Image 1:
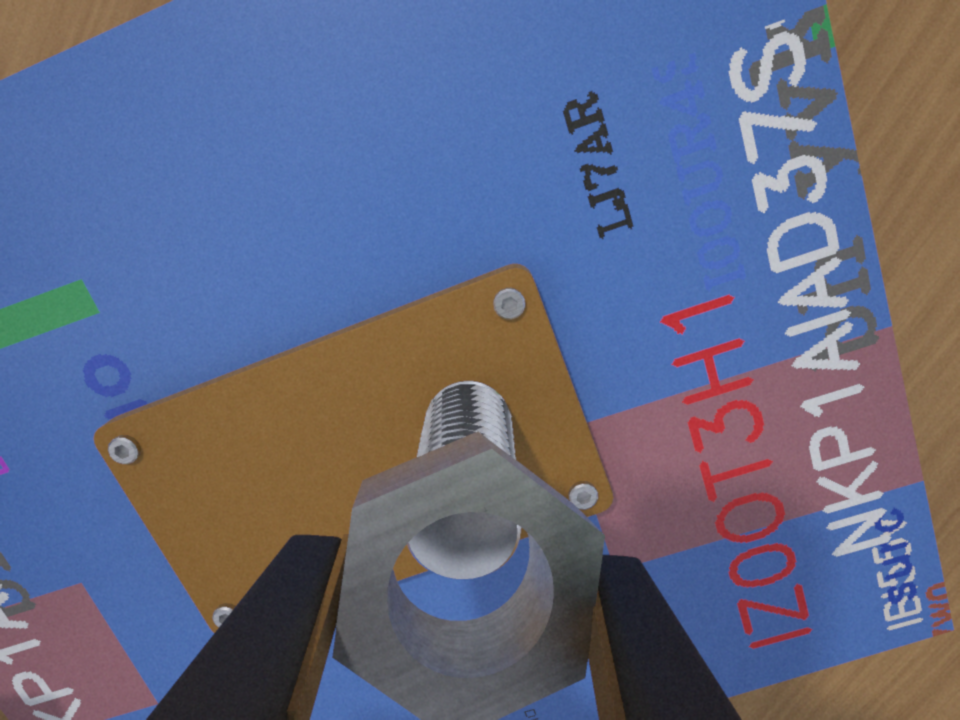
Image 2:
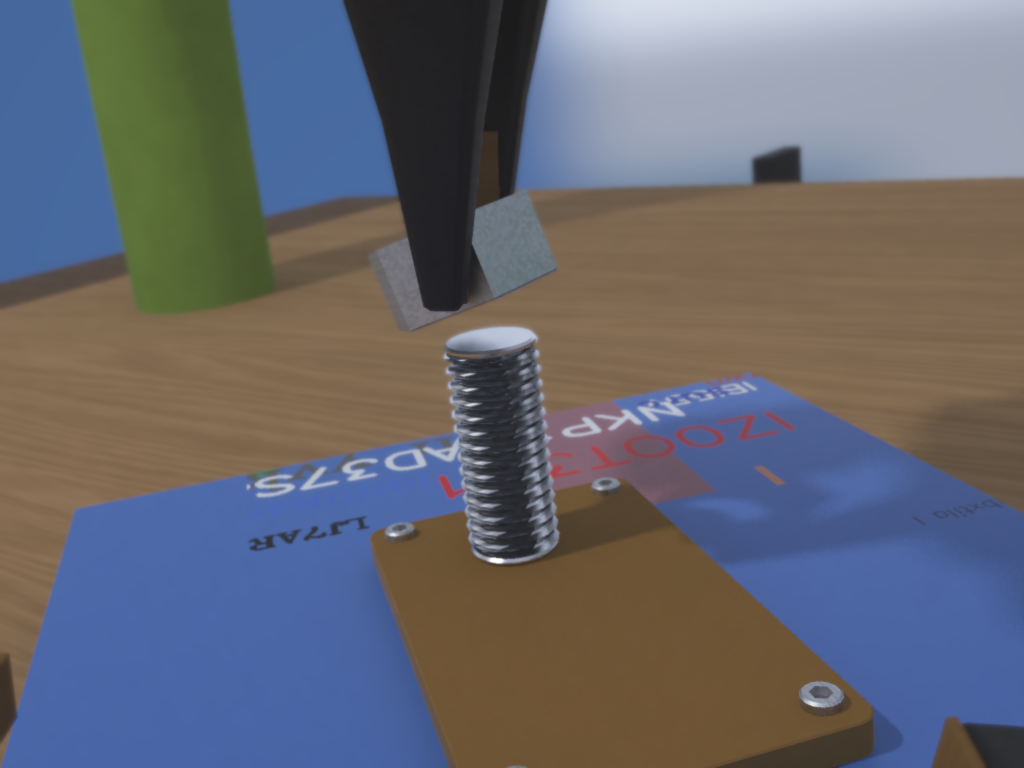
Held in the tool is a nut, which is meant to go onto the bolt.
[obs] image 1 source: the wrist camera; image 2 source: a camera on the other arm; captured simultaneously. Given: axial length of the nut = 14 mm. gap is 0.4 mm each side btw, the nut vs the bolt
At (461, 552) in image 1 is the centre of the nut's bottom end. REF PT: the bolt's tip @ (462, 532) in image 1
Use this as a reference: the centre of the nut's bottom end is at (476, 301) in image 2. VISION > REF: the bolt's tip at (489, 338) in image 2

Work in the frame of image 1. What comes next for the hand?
Swing the nut's back end 5 degrees left and 17 degrees away from the camera, pivoting on its leading end. Move the nut 1.4 mm away from the camera. Then guide it straight on.
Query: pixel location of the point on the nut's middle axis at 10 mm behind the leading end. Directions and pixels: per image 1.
(468, 582)
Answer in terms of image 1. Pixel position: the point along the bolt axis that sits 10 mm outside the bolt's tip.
(459, 580)
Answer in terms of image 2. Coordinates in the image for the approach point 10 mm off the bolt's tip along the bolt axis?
(482, 279)
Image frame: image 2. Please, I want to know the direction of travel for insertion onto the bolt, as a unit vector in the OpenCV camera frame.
[0.11, 0.95, 0.30]
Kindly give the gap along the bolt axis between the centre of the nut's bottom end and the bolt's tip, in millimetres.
6.5 mm
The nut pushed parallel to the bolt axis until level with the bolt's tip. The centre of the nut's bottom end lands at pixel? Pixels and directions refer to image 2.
(481, 339)
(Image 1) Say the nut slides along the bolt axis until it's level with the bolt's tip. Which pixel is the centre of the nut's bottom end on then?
(463, 522)
